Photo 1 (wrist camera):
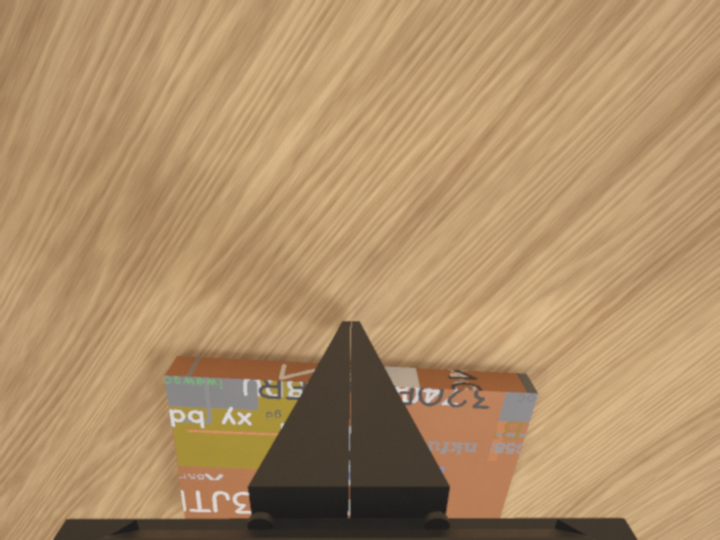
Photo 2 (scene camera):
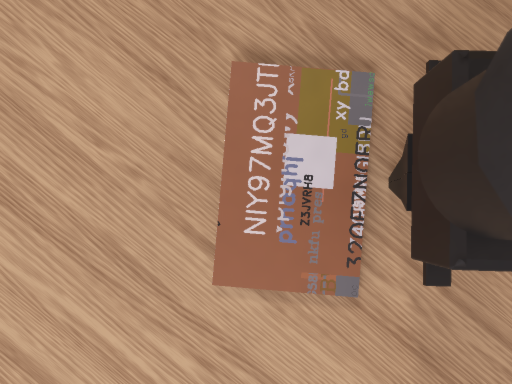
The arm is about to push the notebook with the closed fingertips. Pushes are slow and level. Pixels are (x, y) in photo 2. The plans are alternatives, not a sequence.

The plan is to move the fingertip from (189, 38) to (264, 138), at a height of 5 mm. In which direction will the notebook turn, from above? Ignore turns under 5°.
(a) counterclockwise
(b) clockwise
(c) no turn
b

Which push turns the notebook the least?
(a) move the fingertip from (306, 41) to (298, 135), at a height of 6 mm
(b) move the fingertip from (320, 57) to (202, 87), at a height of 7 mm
(a)

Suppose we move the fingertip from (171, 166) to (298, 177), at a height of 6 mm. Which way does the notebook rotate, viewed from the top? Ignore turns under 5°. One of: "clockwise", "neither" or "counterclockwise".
neither

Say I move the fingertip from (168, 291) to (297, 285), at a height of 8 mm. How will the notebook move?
It slides, and turns counterclockwise by about 30° (seen from above).

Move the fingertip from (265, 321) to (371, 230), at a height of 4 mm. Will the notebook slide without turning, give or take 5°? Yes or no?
No

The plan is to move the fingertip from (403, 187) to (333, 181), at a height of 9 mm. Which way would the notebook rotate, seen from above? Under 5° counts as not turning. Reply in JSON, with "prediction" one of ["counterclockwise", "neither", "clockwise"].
{"prediction": "neither"}

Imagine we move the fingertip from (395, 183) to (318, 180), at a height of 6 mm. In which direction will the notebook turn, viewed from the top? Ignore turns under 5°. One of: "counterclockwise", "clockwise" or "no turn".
no turn

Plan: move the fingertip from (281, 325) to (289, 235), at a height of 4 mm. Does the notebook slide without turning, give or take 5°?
Yes

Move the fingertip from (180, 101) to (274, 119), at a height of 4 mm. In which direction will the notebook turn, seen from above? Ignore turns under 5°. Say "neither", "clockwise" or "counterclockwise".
clockwise

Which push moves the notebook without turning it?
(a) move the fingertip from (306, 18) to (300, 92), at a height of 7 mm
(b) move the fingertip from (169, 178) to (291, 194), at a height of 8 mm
(a)
